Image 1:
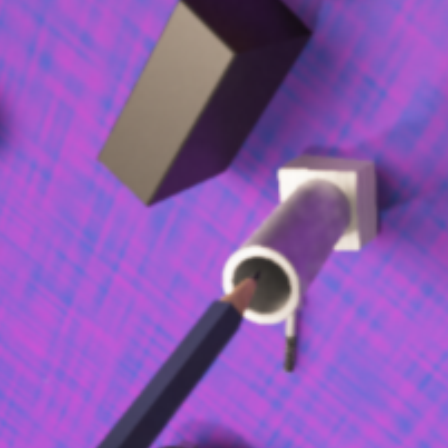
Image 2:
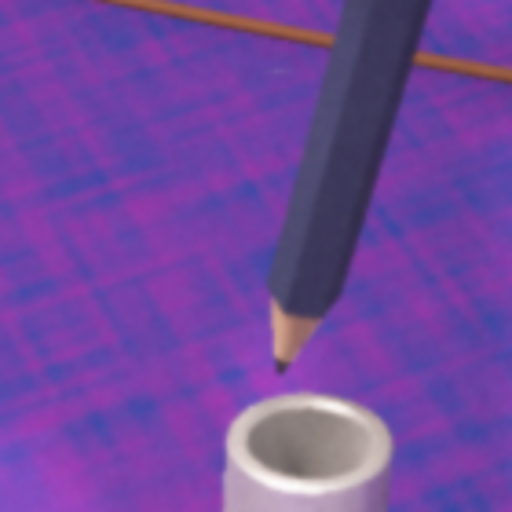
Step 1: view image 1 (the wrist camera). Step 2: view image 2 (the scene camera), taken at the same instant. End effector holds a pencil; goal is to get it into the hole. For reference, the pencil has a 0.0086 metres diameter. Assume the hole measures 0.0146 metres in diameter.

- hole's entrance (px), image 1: (261, 286)
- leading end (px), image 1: (259, 272)
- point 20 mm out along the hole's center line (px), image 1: (238, 316)
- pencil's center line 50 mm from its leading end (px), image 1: (149, 414)
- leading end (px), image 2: (279, 372)
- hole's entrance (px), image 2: (310, 439)
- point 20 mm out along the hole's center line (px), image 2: (320, 294)
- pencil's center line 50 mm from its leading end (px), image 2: (359, 100)
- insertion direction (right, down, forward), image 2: [-0.11, 0.87, 0.48]
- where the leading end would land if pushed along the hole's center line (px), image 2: (277, 416)
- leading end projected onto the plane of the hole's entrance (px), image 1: (266, 264)

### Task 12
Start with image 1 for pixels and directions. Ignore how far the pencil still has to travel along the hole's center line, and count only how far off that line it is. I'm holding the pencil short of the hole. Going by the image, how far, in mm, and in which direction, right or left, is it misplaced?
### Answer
1.7 mm, right

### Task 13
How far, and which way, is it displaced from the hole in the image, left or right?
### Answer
1.7 mm right

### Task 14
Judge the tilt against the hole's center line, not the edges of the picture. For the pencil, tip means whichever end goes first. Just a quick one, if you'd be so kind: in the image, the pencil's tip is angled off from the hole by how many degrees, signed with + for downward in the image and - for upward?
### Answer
-17°

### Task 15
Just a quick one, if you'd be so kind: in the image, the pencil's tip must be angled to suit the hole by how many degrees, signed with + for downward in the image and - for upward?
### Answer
+17°

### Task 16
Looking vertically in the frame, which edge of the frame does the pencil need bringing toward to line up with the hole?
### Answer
The bottom edge

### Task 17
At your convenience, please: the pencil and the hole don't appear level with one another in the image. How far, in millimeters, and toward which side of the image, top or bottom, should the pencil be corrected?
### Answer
Toward the bottom, 5.6 mm

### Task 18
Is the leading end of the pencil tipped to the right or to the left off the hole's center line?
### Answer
right

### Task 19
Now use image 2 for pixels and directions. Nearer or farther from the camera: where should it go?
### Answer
nearer

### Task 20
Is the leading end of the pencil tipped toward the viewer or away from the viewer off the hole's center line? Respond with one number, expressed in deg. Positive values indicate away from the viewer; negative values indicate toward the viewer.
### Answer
21

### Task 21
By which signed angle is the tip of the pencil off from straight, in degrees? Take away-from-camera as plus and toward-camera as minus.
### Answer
+21°

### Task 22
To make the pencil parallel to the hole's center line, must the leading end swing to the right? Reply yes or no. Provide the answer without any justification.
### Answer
yes

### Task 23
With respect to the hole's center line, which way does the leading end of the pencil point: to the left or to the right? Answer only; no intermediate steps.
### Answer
left
